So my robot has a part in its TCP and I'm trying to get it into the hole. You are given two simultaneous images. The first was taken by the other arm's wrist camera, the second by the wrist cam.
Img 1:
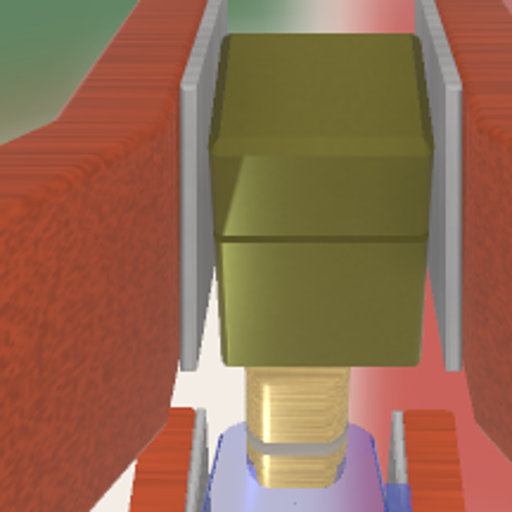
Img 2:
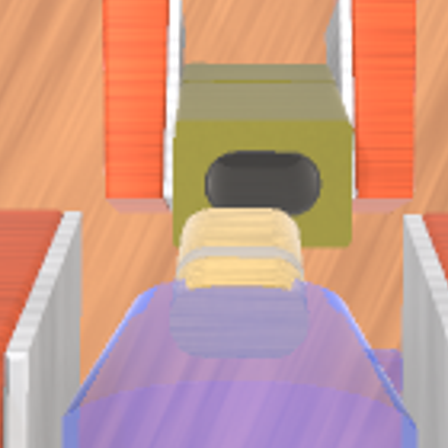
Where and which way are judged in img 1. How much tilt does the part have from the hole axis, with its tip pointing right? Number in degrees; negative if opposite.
+1

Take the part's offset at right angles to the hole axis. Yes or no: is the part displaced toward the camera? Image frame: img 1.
No

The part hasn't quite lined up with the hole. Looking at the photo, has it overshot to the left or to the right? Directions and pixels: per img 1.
It has overshot to the left.

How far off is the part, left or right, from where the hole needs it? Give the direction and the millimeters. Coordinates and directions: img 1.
2.5 mm left
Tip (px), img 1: (297,352)
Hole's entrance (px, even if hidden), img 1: (321,294)
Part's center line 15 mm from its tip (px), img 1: (296,434)
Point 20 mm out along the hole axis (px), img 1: (321,414)
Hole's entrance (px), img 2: (262,184)
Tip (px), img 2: (240,237)
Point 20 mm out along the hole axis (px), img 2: (269,251)
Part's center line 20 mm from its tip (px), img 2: (238,325)
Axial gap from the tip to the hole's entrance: 11.9 mm
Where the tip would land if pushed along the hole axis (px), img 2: (239,198)
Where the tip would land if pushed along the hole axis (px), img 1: (296,279)
